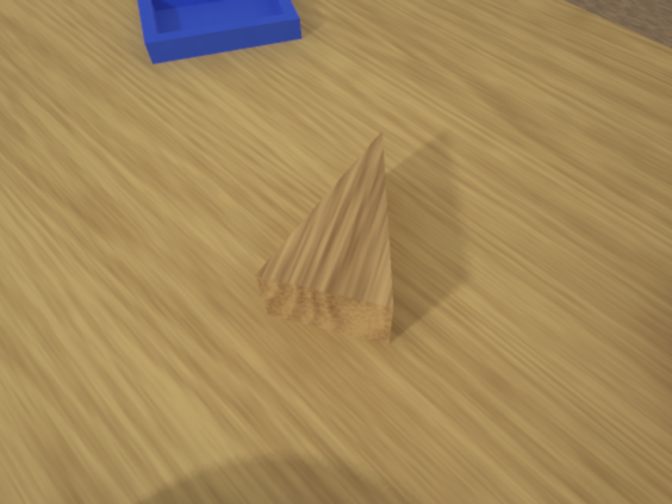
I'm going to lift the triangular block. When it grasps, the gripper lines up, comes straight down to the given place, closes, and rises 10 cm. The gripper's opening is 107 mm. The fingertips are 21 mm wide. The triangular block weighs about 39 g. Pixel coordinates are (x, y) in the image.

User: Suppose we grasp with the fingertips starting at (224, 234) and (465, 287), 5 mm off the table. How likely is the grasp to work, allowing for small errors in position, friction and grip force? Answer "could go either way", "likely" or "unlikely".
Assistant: likely
